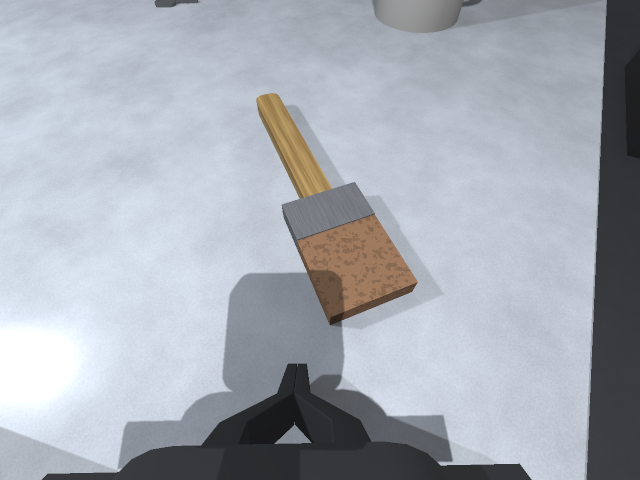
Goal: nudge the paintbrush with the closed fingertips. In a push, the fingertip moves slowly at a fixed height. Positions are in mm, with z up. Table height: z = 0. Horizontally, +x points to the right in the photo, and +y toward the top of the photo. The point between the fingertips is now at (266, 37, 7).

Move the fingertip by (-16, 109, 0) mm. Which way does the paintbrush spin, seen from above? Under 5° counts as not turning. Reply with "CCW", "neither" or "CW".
neither

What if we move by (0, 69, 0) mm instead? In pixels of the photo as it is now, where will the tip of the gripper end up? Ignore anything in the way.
(302, 241)
